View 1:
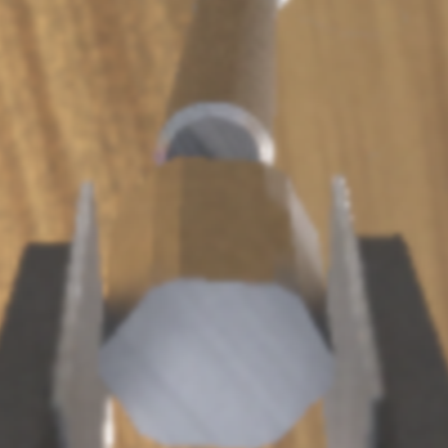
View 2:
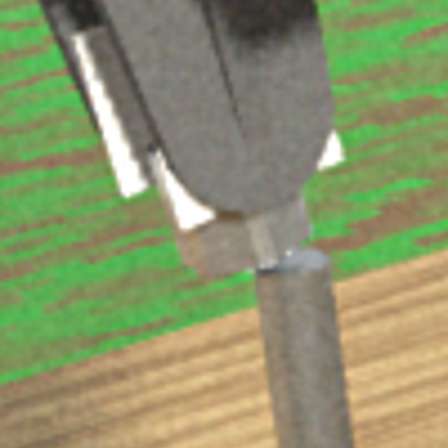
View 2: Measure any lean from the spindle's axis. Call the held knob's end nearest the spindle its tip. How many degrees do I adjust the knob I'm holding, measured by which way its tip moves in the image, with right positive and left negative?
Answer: -9°
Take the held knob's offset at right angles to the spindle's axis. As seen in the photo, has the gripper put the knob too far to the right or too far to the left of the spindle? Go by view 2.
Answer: It has put it too far to the left.
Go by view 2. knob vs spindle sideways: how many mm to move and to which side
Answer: 4.5 mm, right
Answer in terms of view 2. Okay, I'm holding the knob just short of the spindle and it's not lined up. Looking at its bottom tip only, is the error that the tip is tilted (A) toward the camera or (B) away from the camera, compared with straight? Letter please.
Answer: B
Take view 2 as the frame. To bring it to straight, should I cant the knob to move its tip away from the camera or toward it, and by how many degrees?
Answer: Tip toward the camera, 8°
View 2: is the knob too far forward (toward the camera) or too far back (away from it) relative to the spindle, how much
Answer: too far forward, 2.0 mm
